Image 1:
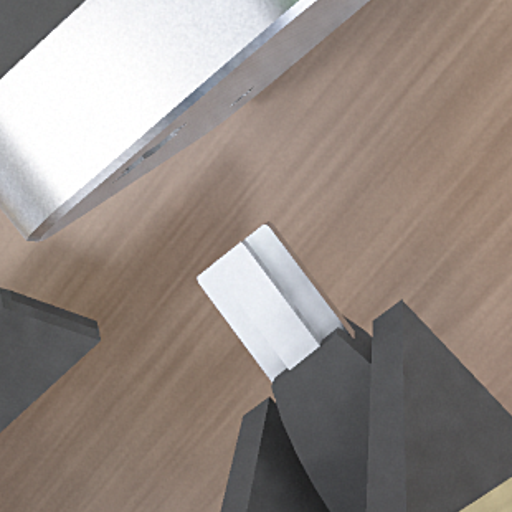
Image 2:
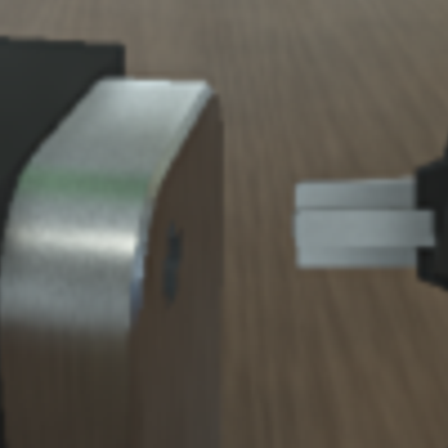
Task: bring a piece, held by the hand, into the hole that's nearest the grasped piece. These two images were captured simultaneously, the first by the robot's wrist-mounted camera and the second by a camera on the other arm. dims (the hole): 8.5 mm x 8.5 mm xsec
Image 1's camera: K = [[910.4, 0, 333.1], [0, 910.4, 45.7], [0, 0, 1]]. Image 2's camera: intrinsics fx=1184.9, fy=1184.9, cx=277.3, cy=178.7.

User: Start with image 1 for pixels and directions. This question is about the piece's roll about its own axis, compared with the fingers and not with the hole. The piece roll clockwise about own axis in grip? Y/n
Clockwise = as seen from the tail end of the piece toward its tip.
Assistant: yes

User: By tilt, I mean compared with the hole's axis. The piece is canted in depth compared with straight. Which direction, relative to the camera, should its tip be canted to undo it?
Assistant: Toward the camera

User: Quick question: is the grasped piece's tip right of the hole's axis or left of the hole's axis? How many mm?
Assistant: 0.3 mm right

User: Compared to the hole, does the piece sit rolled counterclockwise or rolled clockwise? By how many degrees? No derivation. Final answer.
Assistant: 15° clockwise

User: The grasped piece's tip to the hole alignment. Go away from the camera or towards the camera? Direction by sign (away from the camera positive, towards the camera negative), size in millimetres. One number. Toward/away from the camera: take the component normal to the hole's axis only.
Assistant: 4.8

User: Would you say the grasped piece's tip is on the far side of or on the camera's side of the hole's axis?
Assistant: camera's side

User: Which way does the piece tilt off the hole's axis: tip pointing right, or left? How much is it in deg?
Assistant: 2° right

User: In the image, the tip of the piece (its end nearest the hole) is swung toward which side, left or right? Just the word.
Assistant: right
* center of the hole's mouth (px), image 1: (150, 152)
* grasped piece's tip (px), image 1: (233, 248)
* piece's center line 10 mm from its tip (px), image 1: (300, 337)
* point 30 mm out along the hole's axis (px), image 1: (347, 393)
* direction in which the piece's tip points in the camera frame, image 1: [-0.62, -0.78, 0.12]
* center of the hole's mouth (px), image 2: (171, 263)
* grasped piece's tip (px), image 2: (299, 222)
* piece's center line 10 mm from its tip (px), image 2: (403, 221)
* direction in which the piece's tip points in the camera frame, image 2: [-0.99, 0.01, 0.14]
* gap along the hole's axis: 12.0 mm
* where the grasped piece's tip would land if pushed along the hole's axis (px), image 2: (176, 213)
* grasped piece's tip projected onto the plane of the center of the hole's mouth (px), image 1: (151, 147)

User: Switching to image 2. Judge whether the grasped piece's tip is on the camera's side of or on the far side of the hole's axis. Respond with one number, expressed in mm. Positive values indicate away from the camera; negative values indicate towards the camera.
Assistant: 0.4

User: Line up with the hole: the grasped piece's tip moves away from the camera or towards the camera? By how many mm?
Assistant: 0.4 mm towards

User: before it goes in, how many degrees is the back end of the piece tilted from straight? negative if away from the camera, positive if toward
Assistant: +2°

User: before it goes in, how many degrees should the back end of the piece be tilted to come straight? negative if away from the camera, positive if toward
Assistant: -2°
